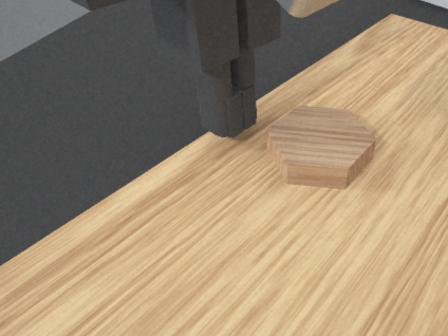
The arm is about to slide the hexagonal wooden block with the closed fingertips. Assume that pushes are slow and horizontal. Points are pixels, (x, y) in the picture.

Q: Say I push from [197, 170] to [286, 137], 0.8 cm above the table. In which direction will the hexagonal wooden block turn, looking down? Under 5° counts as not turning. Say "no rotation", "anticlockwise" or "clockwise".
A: clockwise
